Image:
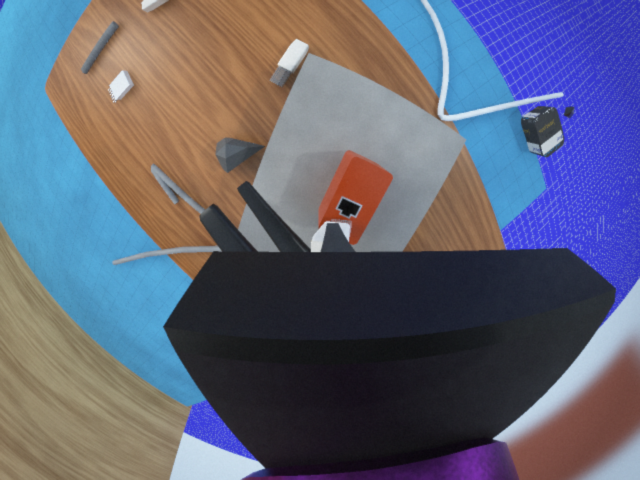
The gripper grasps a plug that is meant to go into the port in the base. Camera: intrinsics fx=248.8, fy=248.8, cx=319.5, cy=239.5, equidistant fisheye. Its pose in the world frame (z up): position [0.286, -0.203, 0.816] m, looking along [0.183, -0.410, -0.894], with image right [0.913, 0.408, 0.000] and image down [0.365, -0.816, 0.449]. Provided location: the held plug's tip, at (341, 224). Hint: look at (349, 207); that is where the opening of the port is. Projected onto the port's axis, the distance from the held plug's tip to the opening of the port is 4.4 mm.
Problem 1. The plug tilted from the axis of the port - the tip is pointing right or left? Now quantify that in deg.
Hard to tell from this view: probably between 4° left and 31° right. I'd look again from closer, or from another side.
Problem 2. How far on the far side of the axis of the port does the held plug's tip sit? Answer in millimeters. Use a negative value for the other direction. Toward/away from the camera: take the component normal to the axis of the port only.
8.1
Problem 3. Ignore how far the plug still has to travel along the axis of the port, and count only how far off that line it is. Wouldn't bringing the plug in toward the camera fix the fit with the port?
Yes
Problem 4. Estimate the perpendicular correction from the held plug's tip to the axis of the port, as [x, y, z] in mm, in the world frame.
[0.1, 10.7, 0.0]
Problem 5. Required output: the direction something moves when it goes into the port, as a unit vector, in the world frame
[0.00, 0.00, -1.00]
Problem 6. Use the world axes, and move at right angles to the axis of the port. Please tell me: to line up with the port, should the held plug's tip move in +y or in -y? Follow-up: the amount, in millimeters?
+y, 10.7 mm
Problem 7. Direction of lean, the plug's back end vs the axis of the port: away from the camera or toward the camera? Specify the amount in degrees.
Hard to tell from this view: probably between 22° toward and 14° away. A closer look or another angle would help.
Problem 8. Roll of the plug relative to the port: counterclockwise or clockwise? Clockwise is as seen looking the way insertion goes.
Counterclockwise
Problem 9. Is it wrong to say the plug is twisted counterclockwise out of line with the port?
No
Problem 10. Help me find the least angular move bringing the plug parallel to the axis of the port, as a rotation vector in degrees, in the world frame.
[-1, 16, 0]
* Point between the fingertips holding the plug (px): (332, 241)
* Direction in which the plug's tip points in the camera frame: [0.26, -0.34, 0.90]
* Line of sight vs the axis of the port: 20°
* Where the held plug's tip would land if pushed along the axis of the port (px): (341, 222)
